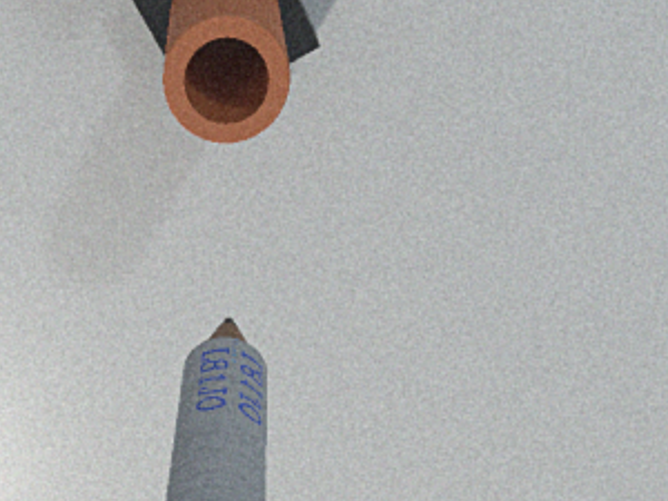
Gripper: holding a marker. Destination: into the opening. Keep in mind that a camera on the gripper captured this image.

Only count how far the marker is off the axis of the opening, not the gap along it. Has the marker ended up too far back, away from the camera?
Yes

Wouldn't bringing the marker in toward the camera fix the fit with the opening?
Yes

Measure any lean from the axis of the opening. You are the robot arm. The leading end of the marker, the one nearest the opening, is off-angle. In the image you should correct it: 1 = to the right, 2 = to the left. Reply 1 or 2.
2

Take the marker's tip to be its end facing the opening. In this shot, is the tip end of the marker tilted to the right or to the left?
It's tilted to the right.

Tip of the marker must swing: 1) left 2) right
1
